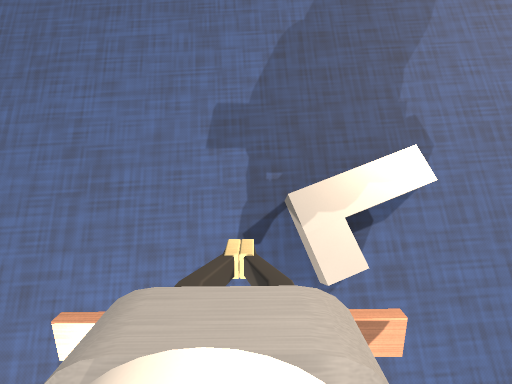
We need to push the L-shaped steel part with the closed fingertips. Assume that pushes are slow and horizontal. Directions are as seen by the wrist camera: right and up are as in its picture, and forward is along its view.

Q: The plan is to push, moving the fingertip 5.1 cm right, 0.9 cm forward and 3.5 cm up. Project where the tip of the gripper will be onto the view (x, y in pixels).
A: (314, 196)

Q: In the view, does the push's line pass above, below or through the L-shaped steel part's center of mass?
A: Above it

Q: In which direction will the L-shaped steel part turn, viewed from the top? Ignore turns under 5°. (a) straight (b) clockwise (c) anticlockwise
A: b

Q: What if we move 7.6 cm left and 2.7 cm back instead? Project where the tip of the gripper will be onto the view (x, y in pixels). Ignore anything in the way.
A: (100, 261)
